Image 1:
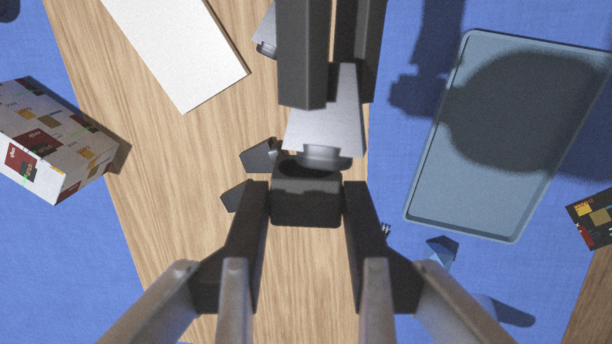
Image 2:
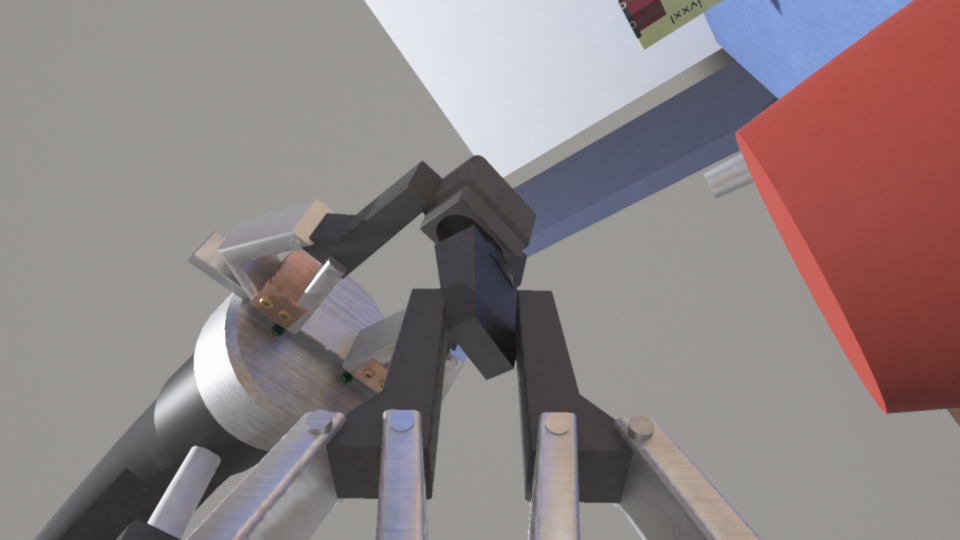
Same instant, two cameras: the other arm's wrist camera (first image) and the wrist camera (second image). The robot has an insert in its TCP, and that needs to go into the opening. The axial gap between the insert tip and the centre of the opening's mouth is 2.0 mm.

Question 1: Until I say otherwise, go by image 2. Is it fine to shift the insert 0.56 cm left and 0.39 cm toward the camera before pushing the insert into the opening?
No. Swing the insert's rear end 9 degrees left and 12 degrees away from the camera, pivoting on its leading end. Twist it 12 degrees counterclockwise, as seen from its rear end. Then make that move, and push it straight in.

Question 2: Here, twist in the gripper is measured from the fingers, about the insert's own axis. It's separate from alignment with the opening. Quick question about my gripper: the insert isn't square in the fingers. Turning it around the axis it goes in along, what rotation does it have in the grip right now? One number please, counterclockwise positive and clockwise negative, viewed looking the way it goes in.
31°

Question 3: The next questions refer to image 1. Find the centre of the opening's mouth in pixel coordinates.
(306, 167)

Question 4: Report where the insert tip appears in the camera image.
(323, 164)

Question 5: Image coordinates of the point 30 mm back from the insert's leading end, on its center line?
(328, 85)

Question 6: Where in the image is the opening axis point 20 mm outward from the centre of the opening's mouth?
(306, 121)

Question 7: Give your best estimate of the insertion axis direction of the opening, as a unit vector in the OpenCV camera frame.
[0.00, 0.82, 0.57]

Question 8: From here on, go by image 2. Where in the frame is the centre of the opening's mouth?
(469, 244)

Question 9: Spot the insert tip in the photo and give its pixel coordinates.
(482, 264)

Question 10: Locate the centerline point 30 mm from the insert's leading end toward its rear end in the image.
(481, 327)

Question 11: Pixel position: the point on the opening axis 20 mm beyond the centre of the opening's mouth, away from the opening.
(452, 290)

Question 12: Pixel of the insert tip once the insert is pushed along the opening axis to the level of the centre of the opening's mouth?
(483, 259)

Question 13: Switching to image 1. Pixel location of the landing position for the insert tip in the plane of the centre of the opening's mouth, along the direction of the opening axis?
(323, 168)

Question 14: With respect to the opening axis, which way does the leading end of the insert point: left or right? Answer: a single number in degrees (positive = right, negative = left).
-2
